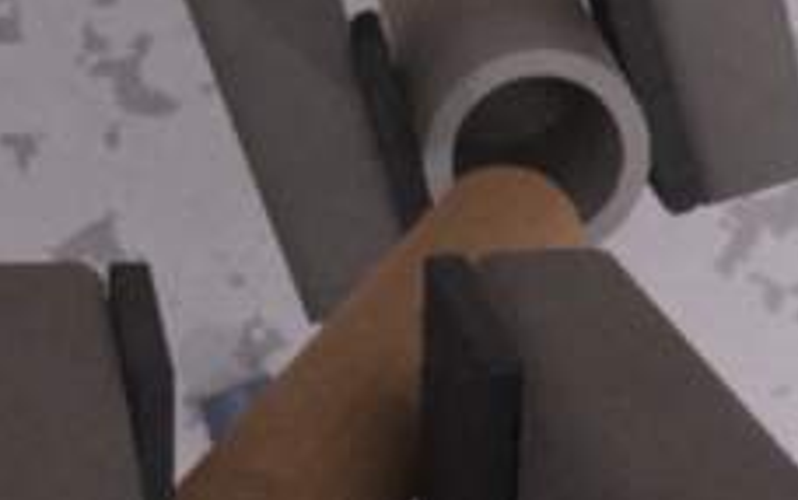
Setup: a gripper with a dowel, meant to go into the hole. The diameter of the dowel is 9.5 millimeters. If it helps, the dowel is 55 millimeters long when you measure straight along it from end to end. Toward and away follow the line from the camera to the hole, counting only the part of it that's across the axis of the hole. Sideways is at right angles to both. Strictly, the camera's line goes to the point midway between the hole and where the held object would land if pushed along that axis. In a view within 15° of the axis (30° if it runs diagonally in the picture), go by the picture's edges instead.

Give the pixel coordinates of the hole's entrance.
(537, 158)
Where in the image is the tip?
(506, 241)
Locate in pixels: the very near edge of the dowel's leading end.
(482, 168)
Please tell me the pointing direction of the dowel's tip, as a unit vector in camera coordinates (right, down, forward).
[0.36, -0.34, 0.87]
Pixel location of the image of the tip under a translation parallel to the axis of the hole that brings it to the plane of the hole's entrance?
(493, 200)
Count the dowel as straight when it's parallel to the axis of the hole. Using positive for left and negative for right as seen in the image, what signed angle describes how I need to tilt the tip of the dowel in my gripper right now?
16.6°
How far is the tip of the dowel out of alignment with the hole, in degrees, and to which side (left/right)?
16.6 degrees, right
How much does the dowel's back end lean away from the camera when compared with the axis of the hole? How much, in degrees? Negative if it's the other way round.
-7.2
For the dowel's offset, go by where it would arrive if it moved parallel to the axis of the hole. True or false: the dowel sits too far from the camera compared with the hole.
True
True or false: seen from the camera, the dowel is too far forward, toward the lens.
False
